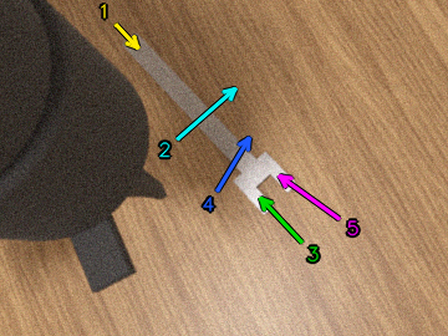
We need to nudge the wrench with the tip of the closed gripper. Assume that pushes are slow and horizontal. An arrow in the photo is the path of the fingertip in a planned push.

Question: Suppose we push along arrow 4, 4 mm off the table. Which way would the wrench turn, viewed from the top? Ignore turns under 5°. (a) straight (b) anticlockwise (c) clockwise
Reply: b
